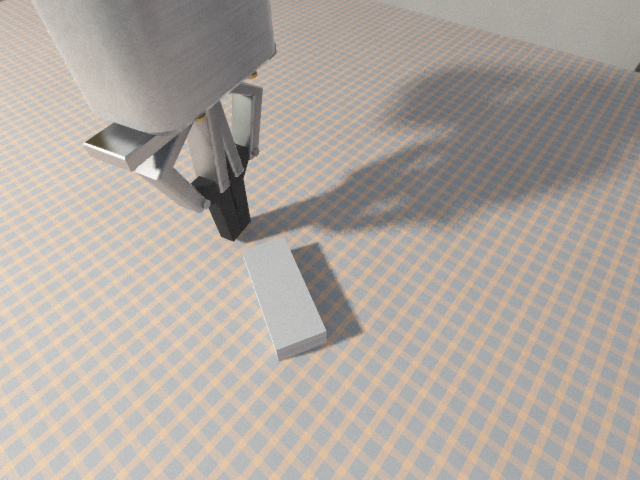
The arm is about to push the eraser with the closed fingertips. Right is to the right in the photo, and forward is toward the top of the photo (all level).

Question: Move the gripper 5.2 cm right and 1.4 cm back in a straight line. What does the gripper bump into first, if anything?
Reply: The eraser
